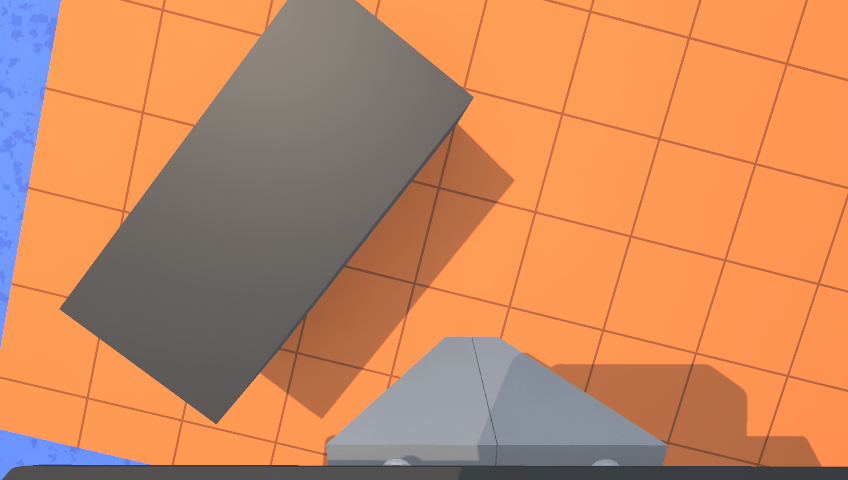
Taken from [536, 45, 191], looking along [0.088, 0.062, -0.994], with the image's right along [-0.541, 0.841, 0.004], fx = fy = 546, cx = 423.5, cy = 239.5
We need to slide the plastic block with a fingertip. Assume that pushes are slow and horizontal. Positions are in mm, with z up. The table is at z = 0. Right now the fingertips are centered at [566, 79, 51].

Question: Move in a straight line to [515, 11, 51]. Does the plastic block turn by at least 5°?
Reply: Yes

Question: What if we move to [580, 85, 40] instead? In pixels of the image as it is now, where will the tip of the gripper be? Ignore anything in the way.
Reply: [456, 385]

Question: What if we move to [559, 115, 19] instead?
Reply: [565, 357]

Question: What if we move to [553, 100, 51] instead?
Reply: [562, 347]

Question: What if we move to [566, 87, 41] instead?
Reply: [490, 350]

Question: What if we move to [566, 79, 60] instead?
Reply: [474, 357]

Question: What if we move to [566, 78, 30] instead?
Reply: [461, 323]

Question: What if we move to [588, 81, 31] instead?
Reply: [430, 388]

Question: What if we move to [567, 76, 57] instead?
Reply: [460, 350]
